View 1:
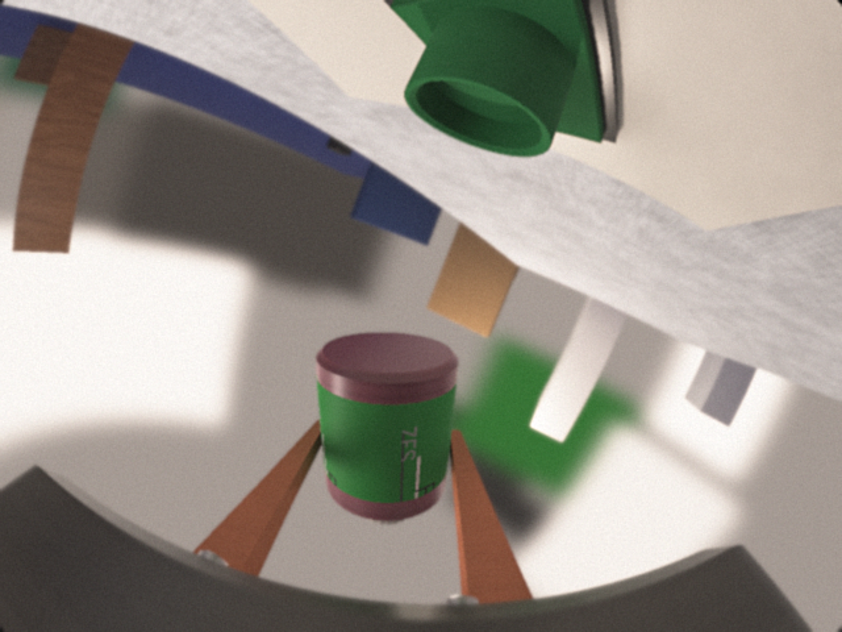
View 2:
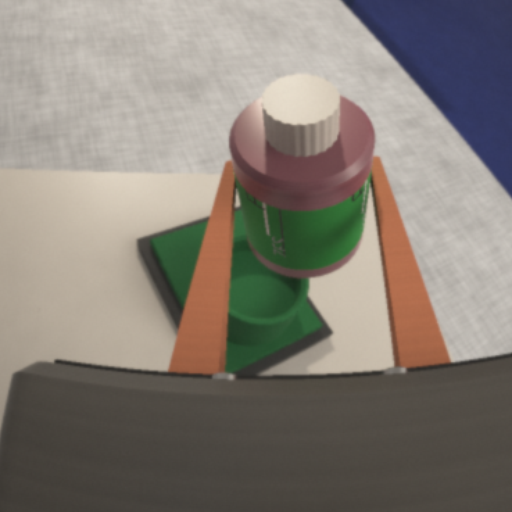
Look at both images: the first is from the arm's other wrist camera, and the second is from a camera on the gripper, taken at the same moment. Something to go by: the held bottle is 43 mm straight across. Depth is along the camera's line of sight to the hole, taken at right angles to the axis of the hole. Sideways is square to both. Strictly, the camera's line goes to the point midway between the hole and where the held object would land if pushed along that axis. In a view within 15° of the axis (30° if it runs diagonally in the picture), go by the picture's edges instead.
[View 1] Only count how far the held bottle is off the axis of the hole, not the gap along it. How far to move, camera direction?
24 mm away from the camera.

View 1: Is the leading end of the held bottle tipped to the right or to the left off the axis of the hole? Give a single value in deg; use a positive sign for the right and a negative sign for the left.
-18
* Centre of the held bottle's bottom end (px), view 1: [387, 348]
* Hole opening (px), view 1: [476, 121]
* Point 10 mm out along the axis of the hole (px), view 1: [467, 144]
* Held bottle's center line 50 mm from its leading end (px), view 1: [385, 478]
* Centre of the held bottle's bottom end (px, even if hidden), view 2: [304, 229]
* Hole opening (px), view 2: [258, 275]
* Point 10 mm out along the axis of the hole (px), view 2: [262, 267]
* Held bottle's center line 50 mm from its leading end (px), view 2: [301, 134]
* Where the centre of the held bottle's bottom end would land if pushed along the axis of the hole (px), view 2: [257, 316]
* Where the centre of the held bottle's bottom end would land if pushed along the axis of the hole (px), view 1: [486, 93]
